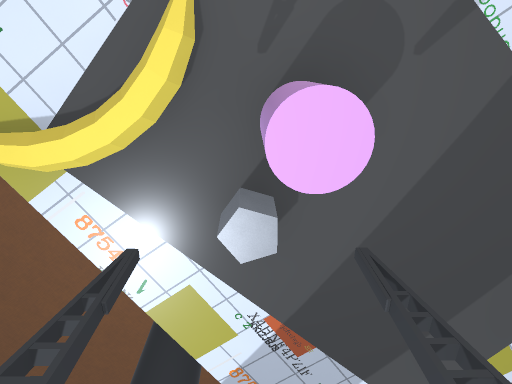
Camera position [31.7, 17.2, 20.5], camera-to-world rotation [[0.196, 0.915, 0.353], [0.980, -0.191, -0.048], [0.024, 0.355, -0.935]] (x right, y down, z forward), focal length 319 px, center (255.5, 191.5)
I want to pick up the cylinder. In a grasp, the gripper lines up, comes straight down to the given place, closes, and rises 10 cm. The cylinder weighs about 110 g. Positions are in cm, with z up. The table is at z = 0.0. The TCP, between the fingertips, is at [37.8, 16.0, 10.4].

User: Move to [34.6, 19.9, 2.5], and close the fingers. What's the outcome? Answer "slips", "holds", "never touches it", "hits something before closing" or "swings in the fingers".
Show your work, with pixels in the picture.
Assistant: Open fingertips: [235, 115] and [375, 115]
Their height above the table: 2.5 cm
Way in: clear.
The fingers overlap it by 3.7 cm from their tips.
Width at the pads: 4.8 cm
Once gripped, the pads press on it about 10° from head-on.
Weight: about 110 g
Center of mass: [307, 131], 0.8 cm horizontally from the middle of where it's gripped
The pads can hold that.
Answer: holds
